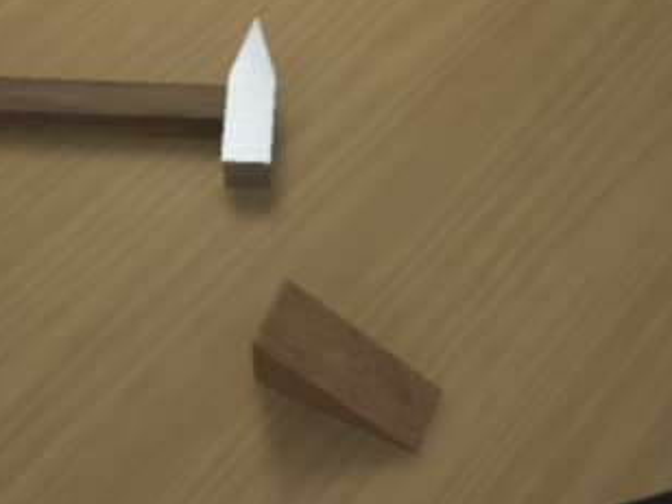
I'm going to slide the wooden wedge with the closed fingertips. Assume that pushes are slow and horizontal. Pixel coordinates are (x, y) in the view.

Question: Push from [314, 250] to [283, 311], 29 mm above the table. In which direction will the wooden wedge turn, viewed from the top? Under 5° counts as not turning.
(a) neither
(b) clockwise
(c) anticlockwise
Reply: c
